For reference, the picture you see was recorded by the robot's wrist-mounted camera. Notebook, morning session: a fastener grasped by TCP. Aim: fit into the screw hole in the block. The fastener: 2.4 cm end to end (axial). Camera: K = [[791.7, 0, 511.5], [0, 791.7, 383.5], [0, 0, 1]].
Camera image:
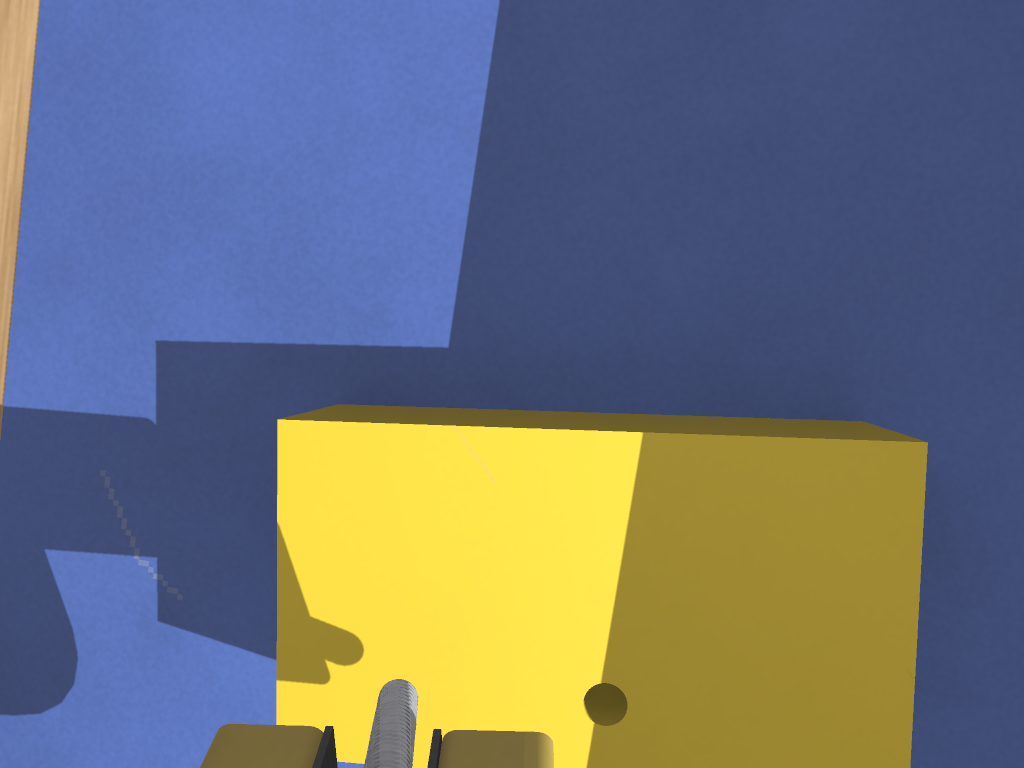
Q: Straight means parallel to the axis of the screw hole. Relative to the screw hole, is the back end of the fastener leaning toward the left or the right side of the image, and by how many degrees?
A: Toward the right side, 11 degrees
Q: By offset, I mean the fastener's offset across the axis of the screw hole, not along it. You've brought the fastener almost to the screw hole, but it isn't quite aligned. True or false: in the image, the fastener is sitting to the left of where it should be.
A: True
